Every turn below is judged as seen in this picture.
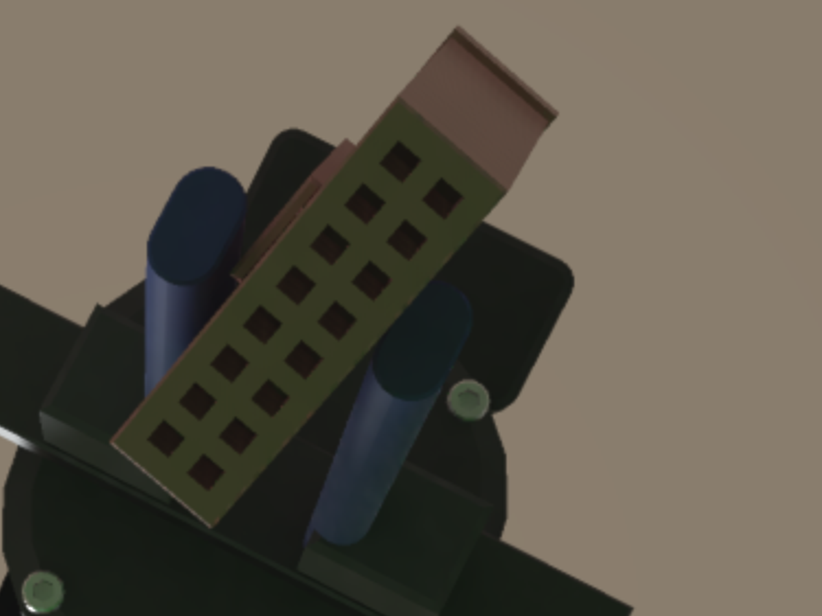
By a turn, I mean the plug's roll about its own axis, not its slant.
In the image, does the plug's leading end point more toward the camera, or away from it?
Toward

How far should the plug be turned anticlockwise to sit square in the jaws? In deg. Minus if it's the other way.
14
